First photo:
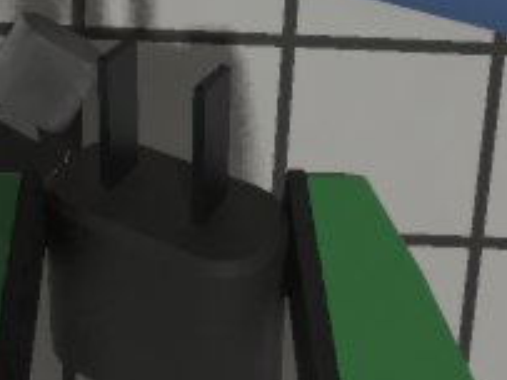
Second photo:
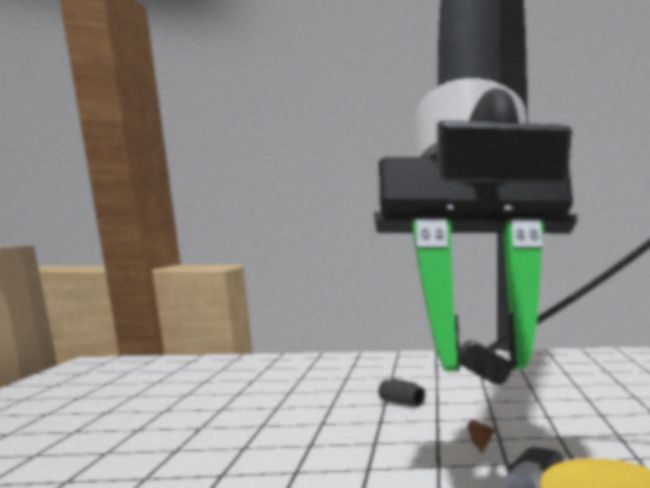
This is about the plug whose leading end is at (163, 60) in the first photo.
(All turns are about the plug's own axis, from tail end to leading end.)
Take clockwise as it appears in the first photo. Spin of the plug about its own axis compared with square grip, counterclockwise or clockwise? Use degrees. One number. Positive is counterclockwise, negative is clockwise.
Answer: -31
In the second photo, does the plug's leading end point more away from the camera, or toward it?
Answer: Toward
